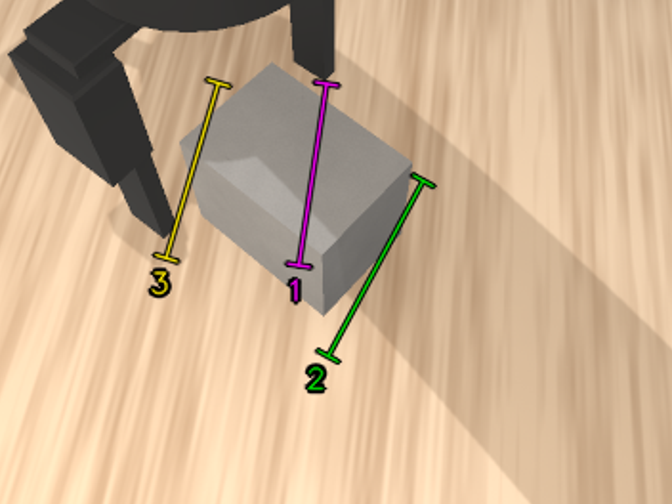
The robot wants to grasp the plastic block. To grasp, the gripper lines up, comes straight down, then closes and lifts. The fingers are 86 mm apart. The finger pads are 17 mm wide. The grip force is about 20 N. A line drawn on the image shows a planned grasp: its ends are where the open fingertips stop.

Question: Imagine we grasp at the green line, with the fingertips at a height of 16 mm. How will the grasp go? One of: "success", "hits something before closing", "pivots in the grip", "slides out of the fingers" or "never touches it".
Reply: slides out of the fingers
